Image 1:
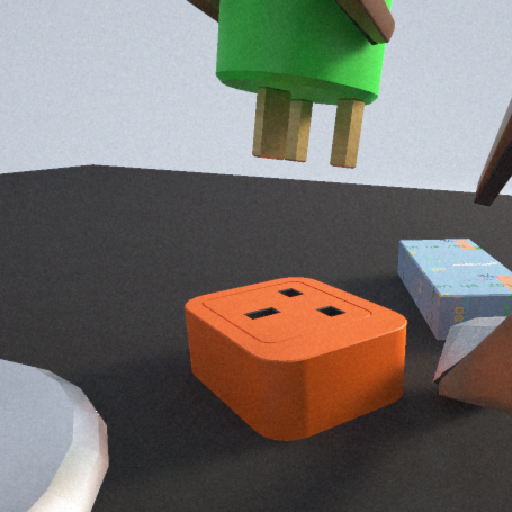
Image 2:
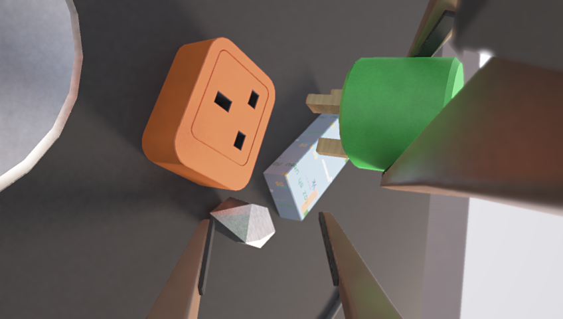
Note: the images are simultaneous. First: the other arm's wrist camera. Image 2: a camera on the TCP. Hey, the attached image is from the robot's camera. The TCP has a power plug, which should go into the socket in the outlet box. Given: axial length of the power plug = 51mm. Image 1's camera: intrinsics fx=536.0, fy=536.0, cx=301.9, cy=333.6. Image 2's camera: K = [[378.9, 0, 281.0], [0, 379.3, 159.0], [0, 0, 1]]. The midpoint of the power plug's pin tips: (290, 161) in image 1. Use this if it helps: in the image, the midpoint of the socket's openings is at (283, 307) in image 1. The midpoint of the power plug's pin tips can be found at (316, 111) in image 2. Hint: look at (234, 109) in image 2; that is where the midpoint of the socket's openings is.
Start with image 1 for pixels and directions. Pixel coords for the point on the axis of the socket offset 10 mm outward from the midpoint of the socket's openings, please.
(282, 276)

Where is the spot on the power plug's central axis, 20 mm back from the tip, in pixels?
(298, 82)

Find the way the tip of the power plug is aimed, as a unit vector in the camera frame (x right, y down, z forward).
[-0.11, 0.94, 0.31]

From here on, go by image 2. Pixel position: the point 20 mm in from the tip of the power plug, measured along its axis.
(365, 115)

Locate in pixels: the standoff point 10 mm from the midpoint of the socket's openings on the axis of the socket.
(250, 109)

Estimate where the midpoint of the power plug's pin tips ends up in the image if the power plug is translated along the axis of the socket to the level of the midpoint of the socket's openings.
(240, 114)

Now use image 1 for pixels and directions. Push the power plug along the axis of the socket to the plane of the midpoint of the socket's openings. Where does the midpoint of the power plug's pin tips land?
(295, 304)

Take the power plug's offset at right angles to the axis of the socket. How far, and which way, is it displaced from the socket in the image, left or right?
4 mm right

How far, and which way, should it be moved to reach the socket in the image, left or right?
4 mm left

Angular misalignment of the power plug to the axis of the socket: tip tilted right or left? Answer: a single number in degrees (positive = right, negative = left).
-8.1

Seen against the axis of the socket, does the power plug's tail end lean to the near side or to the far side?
far side

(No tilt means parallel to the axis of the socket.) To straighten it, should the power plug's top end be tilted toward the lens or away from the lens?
Toward the lens, 4.5 degrees.

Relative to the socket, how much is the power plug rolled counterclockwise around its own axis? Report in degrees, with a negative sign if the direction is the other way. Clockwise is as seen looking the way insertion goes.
3.1

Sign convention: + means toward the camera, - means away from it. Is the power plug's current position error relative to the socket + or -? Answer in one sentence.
The error is -.

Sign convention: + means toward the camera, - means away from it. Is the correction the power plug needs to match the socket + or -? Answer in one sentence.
The correction is +.

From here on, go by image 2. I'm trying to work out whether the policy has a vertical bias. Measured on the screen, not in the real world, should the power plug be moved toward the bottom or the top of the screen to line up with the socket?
Top

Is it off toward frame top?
No
